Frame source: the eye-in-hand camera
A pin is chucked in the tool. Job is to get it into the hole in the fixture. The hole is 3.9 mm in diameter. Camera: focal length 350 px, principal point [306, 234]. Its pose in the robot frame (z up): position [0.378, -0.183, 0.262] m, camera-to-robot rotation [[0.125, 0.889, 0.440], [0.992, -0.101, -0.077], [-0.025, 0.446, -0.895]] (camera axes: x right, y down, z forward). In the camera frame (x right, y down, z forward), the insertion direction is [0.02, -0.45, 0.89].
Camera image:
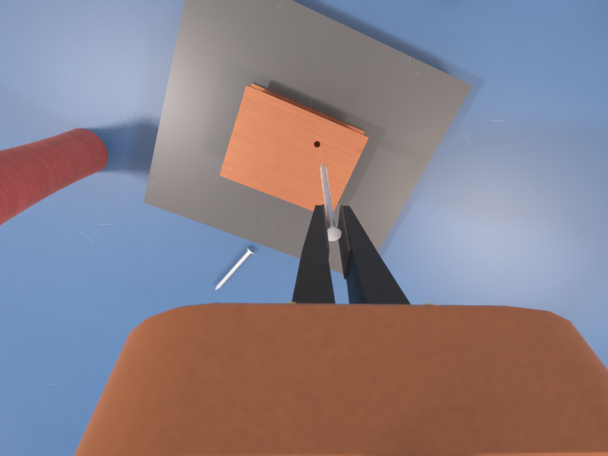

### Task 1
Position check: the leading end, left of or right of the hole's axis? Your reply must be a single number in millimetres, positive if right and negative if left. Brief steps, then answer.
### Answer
Leading end at [322, 163], hole at [317, 144]
Gap along the axis ≈ 32.0 mm
Pushed straight in, it lands at [321, 149]
Its miss has a component of 4.6 px right
Scale that way ≈ 1.65 px/mm
Offset = 4.6 / 1.65 = 2.8 mm
Answer: +2.8
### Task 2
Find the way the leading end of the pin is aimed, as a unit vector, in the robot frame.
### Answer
[-0.29, -0.03, -0.96]
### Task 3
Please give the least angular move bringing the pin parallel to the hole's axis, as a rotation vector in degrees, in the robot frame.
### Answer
[2, -17, 0]
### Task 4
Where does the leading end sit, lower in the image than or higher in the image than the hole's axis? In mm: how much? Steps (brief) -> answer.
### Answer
Leading end at [322, 163], hole at [317, 144]
Gap along the axis ≈ 32.0 mm
Pushed straight in, it lands at [321, 149]
Its miss has a component of 5.0 px down in the image
Scale that way ≈ 1.66 px/mm
Offset = 5.0 / 1.66 = 3.0 mm
Answer: Lower, 3.0 mm
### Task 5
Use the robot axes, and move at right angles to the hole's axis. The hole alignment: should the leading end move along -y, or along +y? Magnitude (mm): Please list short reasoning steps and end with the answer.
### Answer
Move right ≈ -2.8 mm, along [0.12, 0.99, 0.00]
Move down in the image ≈ -3.0 mm, along [0.99, -0.12, 0.00]
y: -2.8 × 0.99 + -3.0 × -0.12 = -2.4 mm
Answer: -y, 2.4 mm
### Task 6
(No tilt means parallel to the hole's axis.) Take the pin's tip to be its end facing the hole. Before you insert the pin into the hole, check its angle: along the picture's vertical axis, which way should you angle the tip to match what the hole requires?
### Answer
Down
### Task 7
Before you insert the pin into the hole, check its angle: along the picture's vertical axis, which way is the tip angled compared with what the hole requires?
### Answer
Up
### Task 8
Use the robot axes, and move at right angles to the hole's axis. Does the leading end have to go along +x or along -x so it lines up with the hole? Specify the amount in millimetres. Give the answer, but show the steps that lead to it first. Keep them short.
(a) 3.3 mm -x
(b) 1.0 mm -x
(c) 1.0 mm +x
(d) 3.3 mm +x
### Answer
Move right ≈ -2.8 mm, along [0.12, 0.99, 0.00]
Move down in the image ≈ -3.0 mm, along [0.99, -0.12, 0.00]
x: -2.8 × 0.12 + -3.0 × 0.99 = -3.3 mm
Answer: a
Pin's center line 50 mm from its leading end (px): [331, 226]
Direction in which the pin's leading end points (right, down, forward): [-0.04, -0.68, 0.73]
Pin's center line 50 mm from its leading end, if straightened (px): [324, 196]
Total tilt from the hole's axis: 17°
